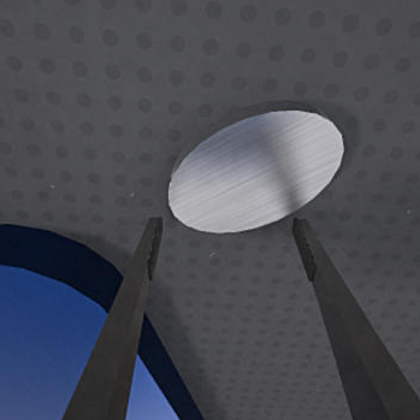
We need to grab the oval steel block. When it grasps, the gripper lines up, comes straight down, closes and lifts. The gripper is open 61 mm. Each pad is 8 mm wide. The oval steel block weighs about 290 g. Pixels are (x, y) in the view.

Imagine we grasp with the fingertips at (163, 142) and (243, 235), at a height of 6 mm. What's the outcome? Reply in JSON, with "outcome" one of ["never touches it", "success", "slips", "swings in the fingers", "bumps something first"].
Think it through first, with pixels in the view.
Way in: clear.
The fingers overlap it by 6 mm from their tips.
Width at the pads: 43 mm
Once gripped, the pads press on it about 20° from head-on.
Weight: about 290 g
Center of mass: (250, 171), 22 mm horizontally from the middle of where it's gripped
The pads can hold that.
Answer: {"outcome": "success"}
